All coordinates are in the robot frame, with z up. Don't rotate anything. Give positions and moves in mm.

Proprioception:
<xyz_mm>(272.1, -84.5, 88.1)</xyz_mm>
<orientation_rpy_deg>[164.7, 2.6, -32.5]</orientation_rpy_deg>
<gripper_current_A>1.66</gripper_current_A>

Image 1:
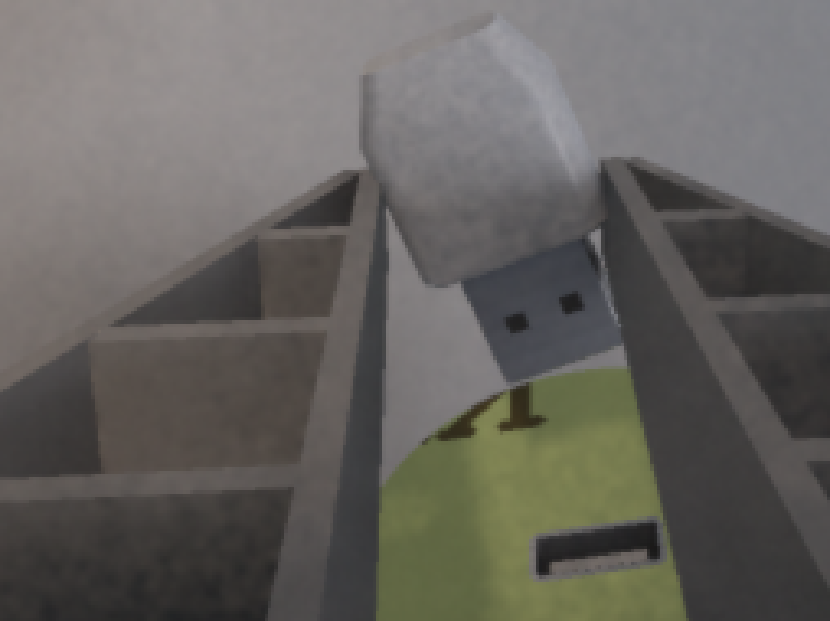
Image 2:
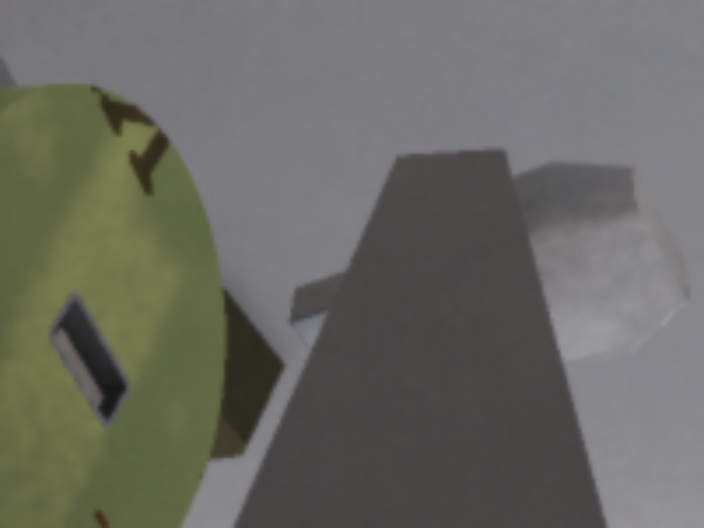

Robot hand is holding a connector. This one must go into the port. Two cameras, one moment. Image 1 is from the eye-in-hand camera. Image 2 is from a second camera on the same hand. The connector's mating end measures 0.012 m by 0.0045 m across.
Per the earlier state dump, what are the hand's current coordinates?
(272.1, -84.5, 88.1)

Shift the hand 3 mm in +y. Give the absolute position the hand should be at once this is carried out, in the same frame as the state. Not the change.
(272.1, -81.5, 88.1)
